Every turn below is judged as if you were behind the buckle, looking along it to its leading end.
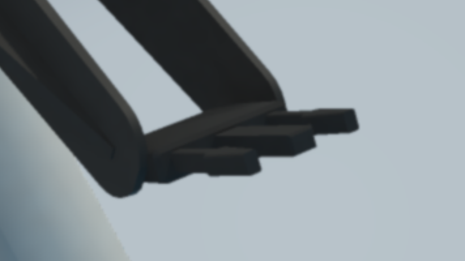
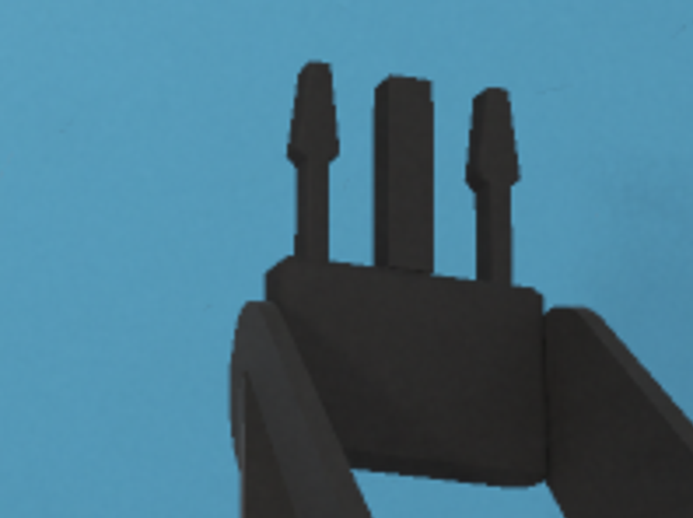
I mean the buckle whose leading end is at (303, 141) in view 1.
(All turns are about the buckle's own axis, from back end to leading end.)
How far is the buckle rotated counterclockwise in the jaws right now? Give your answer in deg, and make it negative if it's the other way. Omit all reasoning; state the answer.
-6
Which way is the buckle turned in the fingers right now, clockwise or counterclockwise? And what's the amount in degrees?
6° clockwise
